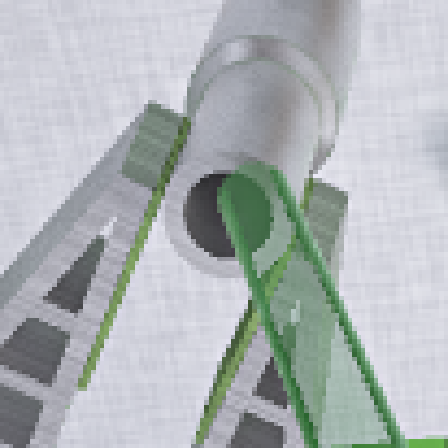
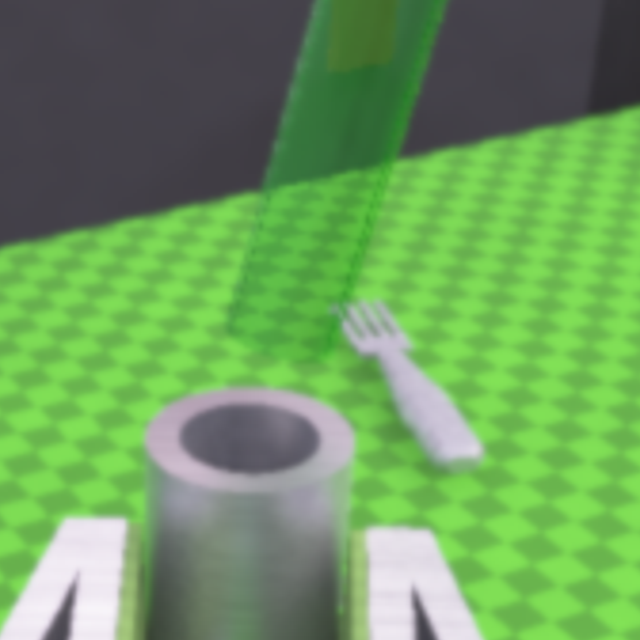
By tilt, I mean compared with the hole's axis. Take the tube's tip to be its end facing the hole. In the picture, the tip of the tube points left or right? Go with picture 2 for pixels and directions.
left
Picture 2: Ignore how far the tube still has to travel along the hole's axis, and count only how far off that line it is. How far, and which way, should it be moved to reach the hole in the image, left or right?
1.9 mm left
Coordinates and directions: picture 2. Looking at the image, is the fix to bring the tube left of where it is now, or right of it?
The fix is to bring it left.
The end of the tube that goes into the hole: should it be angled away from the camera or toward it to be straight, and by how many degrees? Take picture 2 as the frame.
Away from the camera, 8°
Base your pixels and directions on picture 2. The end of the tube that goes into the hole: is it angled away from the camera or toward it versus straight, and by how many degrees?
Toward the camera, 8°
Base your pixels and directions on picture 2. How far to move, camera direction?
5.6 mm toward the camera.
